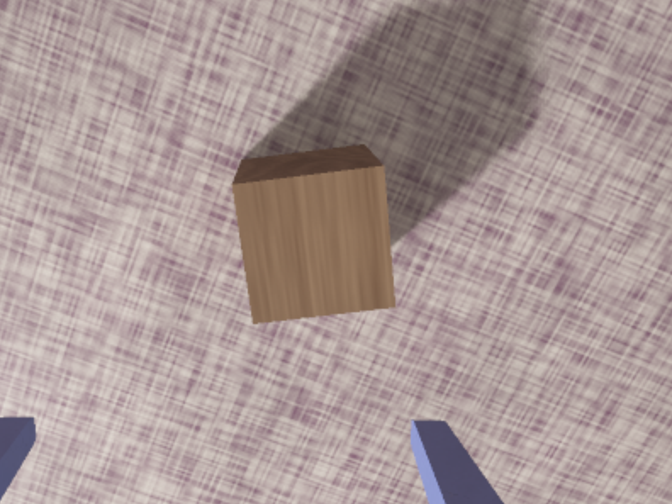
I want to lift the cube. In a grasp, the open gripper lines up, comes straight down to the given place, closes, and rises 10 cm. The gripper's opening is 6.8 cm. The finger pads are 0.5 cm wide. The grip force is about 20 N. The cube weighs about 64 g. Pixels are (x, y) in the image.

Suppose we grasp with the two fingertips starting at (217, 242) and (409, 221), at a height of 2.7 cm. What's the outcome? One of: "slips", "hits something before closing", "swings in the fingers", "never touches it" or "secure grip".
secure grip
